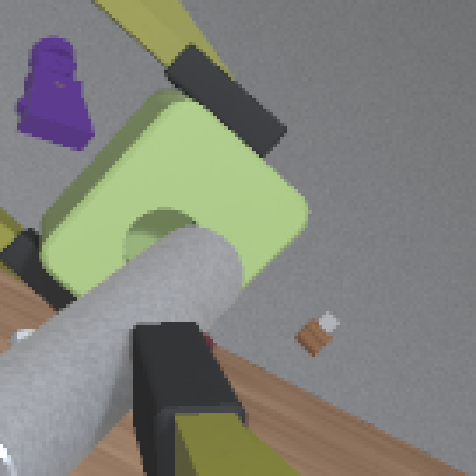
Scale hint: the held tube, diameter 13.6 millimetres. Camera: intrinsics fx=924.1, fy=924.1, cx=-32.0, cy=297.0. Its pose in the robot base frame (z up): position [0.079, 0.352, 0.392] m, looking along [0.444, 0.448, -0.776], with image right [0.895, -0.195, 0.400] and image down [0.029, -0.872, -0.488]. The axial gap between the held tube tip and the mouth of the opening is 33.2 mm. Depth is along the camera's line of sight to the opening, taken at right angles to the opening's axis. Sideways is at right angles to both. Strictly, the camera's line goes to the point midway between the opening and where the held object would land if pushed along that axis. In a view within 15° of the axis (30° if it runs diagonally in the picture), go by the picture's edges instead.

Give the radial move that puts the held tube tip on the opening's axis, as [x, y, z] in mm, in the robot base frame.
[0.8, -3.5, -3.6]

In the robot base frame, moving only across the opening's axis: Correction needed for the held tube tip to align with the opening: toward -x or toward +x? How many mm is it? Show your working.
Move to the right ≈ -2.6 mm, along [0.66, 0.15, 0.74]
Move away from the viewer ≈ 4.4 mm, along [0.58, -0.72, -0.37]
x: -2.6 × 0.66 + 4.4 × 0.58 = 0.8 mm
Final answer: 0.8 mm +x

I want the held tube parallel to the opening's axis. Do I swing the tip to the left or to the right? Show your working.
Tip at (196, 271)
50 mm back along its center line: (27, 418)
If it were straight, that would be at (284, 421)
The difference has a component of 227.6 px to the left
At about 10.32 px/mm, that's 227.6 / 10.32 = 22.1 mm
Its rear end leans asin(22.1 / 50) = 26° that way, so its tip points to the right
Final answer: Left

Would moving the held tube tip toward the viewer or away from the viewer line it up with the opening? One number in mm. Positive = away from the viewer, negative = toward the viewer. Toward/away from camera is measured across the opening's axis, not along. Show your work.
Tip at (196, 271), opening at (163, 247)
Gap along the axis ≈ 33.2 mm
Pushed straight in, it lands at (165, 220)
Its miss has a component of 23.4 px toward the viewer
Scale that way ≈ 5.39 px/mm
Offset = 23.4 / 5.39 = 4.3 mm
Final answer: 4.3

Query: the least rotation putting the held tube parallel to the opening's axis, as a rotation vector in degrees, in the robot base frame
[-8, 21, 18]
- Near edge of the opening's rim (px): (145, 213)
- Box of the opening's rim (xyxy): [123, 208, 204, 286]
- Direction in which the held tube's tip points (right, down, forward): [0.54, -0.32, 0.78]
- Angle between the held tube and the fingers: 29°
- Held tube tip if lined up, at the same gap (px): (193, 305)
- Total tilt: 29°
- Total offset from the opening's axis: 5.1 mm
